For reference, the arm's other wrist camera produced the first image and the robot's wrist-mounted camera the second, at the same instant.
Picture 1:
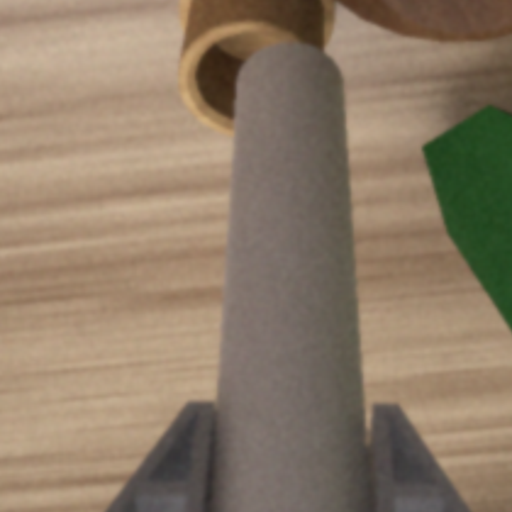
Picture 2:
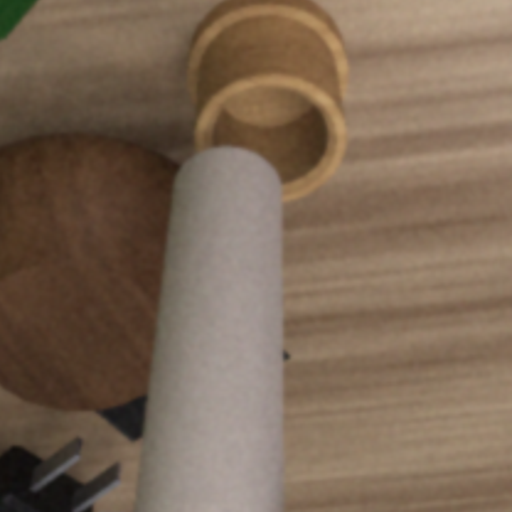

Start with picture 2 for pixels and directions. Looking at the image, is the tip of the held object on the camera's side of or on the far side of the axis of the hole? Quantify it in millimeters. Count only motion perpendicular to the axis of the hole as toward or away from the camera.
far side, 4.8 mm

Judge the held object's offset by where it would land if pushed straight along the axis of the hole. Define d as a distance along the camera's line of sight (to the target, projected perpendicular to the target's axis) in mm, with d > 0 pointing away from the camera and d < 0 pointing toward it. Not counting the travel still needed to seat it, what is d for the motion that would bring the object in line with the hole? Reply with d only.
-4.8

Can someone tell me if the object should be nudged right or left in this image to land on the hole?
It should be nudged right.

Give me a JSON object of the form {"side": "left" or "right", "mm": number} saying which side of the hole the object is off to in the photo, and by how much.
{"side": "left", "mm": 7.4}

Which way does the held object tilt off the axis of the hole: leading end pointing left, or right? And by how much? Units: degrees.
right, 2°

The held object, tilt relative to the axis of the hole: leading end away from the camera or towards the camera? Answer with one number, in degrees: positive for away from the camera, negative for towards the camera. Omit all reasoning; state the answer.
-1

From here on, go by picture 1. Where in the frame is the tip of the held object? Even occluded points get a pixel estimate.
(290, 86)

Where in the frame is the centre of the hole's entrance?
(251, 84)

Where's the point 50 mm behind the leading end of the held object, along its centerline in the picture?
(290, 306)

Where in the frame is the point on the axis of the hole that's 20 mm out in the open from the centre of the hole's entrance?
(244, 156)

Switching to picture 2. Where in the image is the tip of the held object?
(227, 191)

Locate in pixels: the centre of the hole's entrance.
(270, 142)

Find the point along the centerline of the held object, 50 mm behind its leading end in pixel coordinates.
(214, 415)

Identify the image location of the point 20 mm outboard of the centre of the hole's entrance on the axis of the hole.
(273, 212)

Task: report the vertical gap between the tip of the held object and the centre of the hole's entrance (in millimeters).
7.5 mm

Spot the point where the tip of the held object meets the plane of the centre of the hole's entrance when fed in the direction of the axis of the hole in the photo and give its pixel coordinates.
(228, 166)

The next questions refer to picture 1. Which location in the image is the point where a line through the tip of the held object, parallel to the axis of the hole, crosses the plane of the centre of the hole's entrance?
(291, 61)

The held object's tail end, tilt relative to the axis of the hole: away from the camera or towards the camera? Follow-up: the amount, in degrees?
towards, 1°
